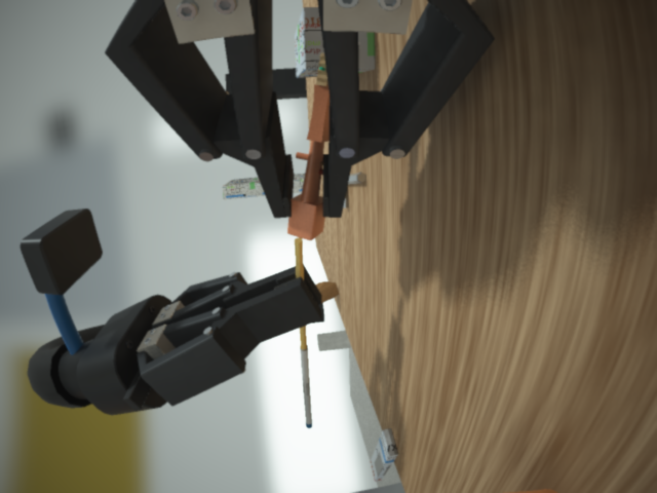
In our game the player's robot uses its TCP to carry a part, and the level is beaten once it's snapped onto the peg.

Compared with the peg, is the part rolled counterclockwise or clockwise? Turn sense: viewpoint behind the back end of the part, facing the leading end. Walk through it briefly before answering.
Across its leading end, its midline runs from [293, 229] to [317, 236]
Matched to the peg, that would run from [292, 230] to [318, 234]
So it's rolled about 22° clockwise
Answer: Clockwise

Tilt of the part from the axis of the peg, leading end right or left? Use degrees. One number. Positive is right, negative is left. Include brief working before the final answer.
Leading end at [305, 232]
50 mm back along its center line: [321, 118]
If it were straight, that would be at [302, 117]
The difference has a component of 18.4 px right
At about 2.53 px/mm, that's 18.4 / 2.53 = 7.3 mm
Its back end leans asin(7.3 / 50) = 8° that way, so its leading end points left
Answer: -8

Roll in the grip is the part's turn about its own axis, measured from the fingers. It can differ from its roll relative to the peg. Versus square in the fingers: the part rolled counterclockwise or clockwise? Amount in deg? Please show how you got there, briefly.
Across its leading end, its midline runs from [293, 229] to [317, 236]
Square in the fingers, that would run from [292, 230] to [318, 234]
So it's rolled about 22° clockwise
Answer: Clockwise, 22°

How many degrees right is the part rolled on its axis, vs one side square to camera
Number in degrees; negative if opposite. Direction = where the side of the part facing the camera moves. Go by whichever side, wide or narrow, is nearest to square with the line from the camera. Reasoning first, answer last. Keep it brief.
Across its leading end, its midline runs from [293, 229] to [317, 236]
Square to the camera, that would run from [292, 230] to [318, 234]
So it's rolled about 22° left
Answer: -22

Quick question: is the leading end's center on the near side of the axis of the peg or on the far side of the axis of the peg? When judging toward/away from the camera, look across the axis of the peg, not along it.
Near side

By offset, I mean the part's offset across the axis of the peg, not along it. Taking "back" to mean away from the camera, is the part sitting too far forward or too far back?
too far forward
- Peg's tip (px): [298, 240]
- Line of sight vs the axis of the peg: 65°
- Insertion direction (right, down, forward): [0.00, 0.89, 0.45]
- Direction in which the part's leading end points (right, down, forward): [-0.15, 0.89, 0.43]
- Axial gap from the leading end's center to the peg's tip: 4.5 mm
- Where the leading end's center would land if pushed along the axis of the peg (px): [305, 241]
